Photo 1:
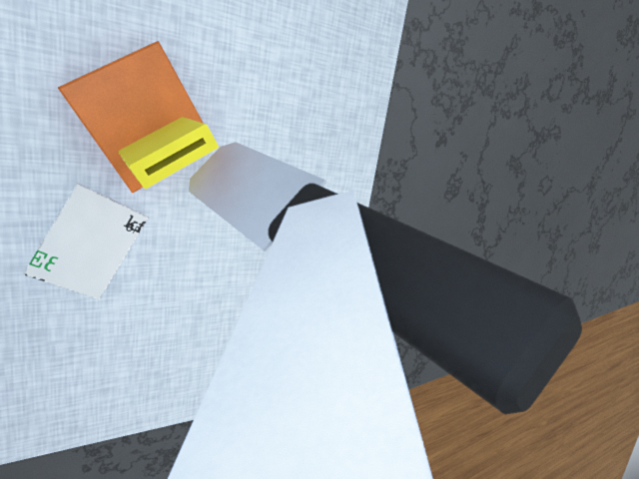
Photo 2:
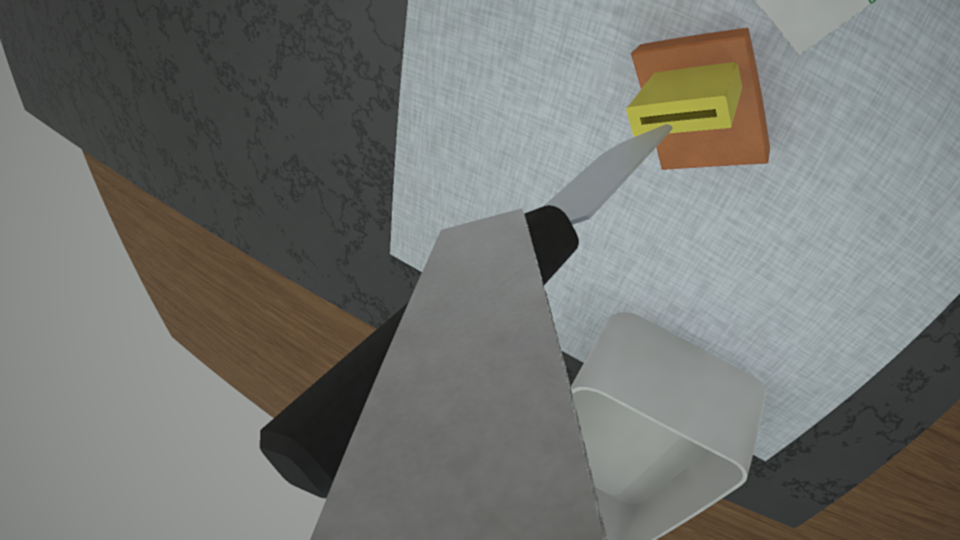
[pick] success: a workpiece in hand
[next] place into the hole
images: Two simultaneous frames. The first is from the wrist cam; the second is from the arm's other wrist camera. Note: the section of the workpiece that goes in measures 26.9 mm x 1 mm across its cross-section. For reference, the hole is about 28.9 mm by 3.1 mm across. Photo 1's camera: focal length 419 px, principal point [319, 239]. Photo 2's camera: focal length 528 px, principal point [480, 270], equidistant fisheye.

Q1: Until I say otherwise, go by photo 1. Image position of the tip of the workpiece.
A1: [205, 162]

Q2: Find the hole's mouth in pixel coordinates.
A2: [176, 156]

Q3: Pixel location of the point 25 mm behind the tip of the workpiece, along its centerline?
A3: [230, 177]

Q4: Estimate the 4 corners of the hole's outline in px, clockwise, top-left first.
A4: [144, 169], [202, 137], [206, 143], [148, 175]

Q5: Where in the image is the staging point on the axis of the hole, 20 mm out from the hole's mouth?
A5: [187, 163]

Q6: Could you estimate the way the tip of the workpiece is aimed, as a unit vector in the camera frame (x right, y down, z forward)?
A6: [-0.57, -0.35, 0.74]

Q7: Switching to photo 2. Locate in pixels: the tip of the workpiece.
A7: [644, 133]

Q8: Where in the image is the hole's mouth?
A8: [677, 116]

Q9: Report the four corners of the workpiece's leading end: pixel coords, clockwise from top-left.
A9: [622, 141], [666, 123], [666, 125], [623, 143]

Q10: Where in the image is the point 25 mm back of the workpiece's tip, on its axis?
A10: [616, 160]

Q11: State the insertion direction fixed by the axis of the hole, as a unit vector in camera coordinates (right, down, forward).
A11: [0.50, -0.59, 0.63]

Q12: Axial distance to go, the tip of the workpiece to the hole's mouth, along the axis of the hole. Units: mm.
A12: 21.0 mm

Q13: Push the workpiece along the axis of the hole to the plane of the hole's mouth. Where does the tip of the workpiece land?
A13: [658, 111]

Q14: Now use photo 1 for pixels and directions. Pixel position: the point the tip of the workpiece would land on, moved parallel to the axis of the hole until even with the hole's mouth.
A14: [192, 155]

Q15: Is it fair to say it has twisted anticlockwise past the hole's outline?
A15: Yes

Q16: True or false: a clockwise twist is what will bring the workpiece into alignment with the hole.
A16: True

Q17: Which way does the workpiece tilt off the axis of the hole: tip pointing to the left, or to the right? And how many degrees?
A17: Left, 5 degrees

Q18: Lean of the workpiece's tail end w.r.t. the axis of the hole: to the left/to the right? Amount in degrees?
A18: Right, 5 degrees

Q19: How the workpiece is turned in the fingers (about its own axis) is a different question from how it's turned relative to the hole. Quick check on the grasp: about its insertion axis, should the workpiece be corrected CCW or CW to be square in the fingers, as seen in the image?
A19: CW

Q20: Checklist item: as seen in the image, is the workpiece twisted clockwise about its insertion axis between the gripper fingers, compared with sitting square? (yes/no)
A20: No

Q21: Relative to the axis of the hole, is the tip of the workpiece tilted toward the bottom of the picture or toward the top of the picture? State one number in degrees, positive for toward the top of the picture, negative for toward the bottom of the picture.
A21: 3

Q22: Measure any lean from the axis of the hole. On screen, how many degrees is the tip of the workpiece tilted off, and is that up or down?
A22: 3°, up
